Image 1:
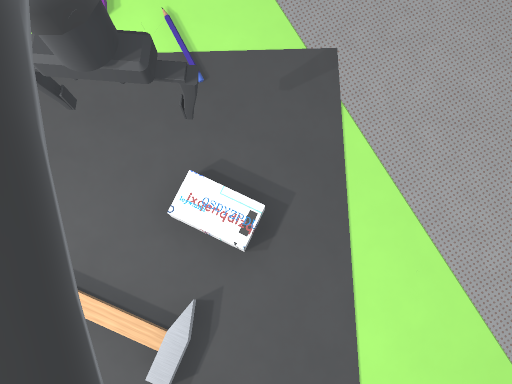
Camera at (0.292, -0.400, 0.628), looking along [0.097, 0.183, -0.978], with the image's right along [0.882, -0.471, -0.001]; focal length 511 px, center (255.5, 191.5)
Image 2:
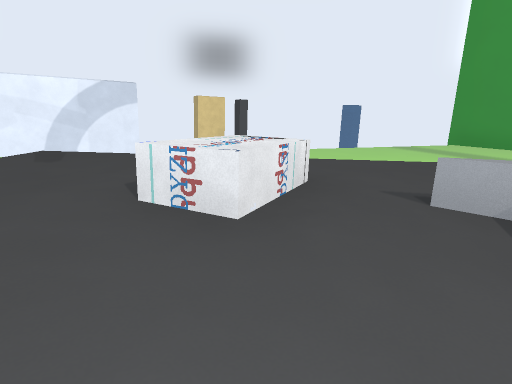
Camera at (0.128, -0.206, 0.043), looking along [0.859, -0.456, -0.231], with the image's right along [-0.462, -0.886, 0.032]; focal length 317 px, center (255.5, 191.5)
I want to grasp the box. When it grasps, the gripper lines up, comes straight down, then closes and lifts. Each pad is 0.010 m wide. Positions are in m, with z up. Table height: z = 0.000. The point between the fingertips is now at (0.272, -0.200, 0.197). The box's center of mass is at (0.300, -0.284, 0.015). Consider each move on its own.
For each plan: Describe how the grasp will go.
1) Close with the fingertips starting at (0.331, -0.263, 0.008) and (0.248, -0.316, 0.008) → It's held firmly, and lifts cleanly.
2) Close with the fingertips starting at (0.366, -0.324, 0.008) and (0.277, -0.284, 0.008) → A finger hits the box on the way in.
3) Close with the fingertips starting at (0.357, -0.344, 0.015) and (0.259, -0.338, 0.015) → It slips out as the fingers close.
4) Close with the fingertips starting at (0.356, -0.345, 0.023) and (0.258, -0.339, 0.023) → It slips out as the fingers close.
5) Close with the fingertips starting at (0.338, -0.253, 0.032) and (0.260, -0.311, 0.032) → The fingers miss it, and close on air.
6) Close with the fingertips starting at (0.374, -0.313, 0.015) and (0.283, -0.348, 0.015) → It slips out as the fingers close.
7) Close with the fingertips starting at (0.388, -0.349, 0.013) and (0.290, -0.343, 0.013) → A finger catches its edge, and pushes it aside.
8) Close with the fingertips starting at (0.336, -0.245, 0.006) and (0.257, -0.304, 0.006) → It's held firmly, and lifts cleanly.
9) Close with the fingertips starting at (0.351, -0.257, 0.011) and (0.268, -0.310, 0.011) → It's held firmly, and lifts cleanly.
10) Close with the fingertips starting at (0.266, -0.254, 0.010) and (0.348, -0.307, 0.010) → A finger hits the box on the way in.
